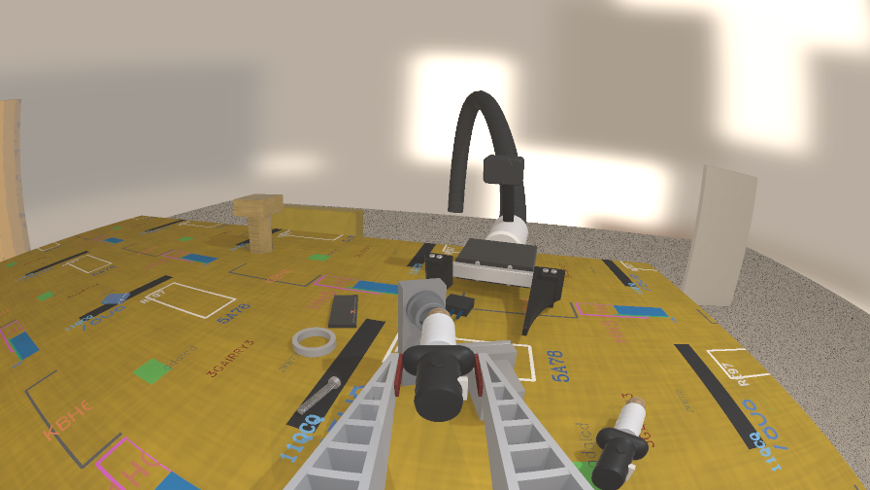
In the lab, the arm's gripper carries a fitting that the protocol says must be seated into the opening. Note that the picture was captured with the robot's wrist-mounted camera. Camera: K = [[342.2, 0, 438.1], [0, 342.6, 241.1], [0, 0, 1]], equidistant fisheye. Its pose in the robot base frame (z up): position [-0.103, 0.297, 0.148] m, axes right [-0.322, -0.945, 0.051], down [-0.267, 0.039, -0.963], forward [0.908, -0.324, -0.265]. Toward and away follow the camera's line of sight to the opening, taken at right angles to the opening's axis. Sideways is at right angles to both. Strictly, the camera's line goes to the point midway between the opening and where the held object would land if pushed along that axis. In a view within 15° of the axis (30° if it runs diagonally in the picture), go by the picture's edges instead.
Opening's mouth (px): (431, 318)
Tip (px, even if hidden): (438, 318)
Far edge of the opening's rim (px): (437, 326)
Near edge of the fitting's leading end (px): (432, 309)
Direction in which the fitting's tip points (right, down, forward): [0.00, -0.27, 0.96]
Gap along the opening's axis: 0.0131 m
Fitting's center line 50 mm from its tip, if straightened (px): (479, 375)
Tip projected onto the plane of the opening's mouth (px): (430, 307)

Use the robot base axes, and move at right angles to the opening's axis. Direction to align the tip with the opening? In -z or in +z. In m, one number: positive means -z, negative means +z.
0.0068

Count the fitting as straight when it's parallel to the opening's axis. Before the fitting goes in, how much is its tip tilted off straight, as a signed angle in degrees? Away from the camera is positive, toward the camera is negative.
+10°

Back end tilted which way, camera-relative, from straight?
Toward the camera.

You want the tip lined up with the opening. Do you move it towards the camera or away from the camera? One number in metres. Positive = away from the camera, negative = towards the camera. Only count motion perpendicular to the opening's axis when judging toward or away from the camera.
0.0061

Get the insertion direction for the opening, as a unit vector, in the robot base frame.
[1.00, 0.00, 0.00]

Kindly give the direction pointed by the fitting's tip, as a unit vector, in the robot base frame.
[0.95, -0.32, 0.00]
